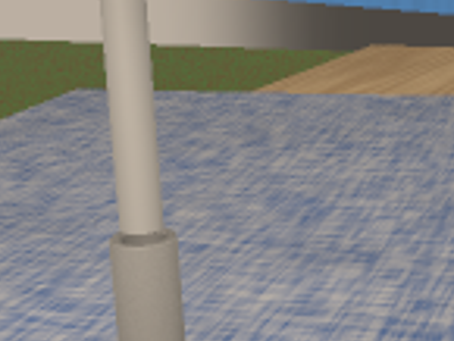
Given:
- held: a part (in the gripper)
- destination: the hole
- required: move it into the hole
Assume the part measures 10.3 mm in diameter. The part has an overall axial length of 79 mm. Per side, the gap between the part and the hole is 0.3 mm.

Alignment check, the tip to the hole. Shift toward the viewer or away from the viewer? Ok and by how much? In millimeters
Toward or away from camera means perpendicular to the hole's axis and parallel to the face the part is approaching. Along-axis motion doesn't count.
Hard to tell from this view: somewhere between 5.0 mm toward and 5.0 mm away. I'd look again from closer, or from another side.
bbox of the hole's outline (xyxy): [119, 229, 166, 243]
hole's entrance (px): (142, 236)
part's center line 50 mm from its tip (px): (124, 14)
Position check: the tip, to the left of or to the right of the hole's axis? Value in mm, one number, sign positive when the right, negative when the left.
-0.1
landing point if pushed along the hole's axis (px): (142, 236)
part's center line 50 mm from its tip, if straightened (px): (123, 14)
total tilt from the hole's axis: 0 degrees
